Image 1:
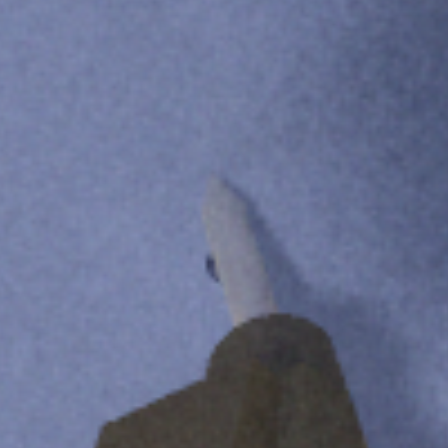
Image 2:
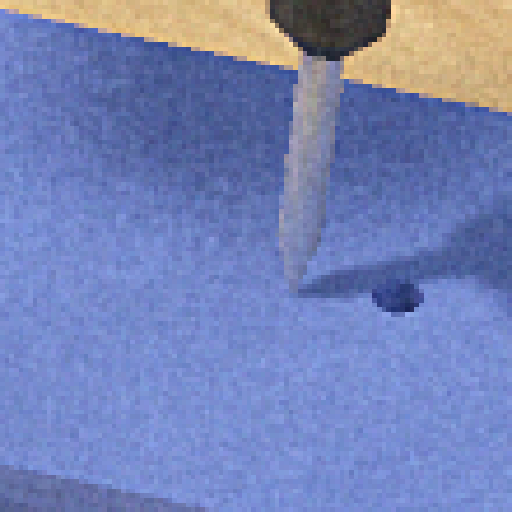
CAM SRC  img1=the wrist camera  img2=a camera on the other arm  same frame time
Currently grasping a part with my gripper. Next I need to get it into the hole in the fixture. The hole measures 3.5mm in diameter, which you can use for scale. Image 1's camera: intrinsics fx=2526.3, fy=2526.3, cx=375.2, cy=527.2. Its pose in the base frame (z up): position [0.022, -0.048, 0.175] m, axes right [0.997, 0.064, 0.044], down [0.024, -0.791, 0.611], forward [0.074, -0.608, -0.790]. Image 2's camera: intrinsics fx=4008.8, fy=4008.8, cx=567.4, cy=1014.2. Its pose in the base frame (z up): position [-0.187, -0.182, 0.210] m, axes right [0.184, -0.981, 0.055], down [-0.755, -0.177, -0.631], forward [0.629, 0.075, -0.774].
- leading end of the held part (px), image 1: [211, 174]
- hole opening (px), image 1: [231, 264]
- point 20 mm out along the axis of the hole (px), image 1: [230, 432]
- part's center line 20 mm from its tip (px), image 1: [267, 355]
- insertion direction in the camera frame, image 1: [-0.04, -0.61, 0.79]
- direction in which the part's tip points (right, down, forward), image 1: [-0.22, -0.66, 0.72]
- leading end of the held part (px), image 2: [291, 292]
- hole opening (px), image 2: [397, 296]
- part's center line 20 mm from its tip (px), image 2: [326, 32]
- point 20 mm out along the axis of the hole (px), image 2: [404, 63]
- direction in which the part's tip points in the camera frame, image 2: [-0.16, 0.74, 0.65]
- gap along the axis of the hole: 0.0002 m
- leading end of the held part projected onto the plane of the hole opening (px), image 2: [291, 294]
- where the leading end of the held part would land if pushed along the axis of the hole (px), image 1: [211, 173]

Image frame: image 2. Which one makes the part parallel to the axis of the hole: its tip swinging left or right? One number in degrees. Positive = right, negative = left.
6.3

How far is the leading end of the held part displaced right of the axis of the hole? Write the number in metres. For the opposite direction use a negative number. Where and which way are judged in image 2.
-0.0074

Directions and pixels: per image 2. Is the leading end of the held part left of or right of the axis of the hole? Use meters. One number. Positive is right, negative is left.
-0.0074

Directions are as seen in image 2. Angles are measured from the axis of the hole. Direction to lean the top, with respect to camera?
Toward the camera.

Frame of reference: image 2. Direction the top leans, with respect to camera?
Away from the camera.
